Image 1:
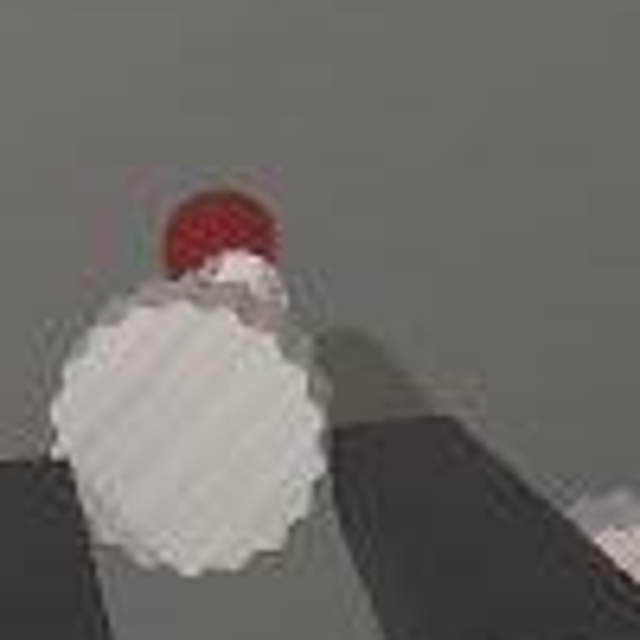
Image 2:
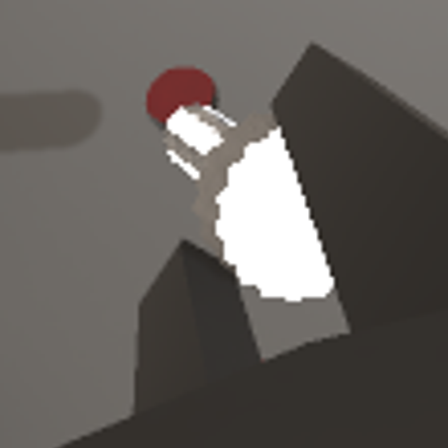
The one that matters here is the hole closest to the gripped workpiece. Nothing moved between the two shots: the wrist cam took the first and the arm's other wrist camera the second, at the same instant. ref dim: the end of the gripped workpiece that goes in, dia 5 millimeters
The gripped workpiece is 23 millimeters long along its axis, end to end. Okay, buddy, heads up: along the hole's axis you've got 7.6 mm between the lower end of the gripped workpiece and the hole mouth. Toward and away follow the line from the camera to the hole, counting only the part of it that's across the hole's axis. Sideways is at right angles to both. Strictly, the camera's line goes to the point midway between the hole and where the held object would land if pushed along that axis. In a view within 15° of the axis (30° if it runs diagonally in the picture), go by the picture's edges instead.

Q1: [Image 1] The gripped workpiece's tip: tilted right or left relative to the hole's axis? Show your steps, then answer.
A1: Tip at x=238, y=298
20 mm back along its center line: x=194, y=416
If it were straight, that would be at x=300, y=417
The difference has a component of 93.4 px left
At about 22.69 px/mm, that's 93.4 / 22.69 = 4.1 mm
Its back end leans asin(4.1 / 20) = 12° that way, so its tip points right
So: right

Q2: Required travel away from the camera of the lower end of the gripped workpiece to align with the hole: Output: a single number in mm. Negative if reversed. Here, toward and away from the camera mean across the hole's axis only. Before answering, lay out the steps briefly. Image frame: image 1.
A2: Image 1: tip at x=238, y=298, hole at x=221, y=247
Image 2: tip at x=193, y=134, hole at x=182, y=101
Let g be the gap along the axis, d the offset away from image 1's camera, and s the offset to the right in image 1
s ≈ -0.4 mm
In image 1 it looks 2.6 mm out along the axis: 0.27 g + 0.96 d = 2.6
In image 2 it looks 2.7 mm out along the axis: 0.43 g - 0.49 d + 0.76 s = 2.7
Solving: g = 7.6 mm, d = 0.6 mm
So: -0.6
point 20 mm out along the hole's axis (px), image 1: x=277, y=355
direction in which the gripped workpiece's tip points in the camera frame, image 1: [0.20, -0.04, 0.98]
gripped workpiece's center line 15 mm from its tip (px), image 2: x=258, y=182
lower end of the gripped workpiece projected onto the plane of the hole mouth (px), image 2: x=177, y=96
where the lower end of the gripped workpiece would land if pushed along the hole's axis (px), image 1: x=218, y=259

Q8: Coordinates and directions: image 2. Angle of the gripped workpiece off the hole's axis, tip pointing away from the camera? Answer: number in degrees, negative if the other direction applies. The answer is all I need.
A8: 7

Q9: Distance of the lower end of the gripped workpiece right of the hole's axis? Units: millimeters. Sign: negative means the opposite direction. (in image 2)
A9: -0.2
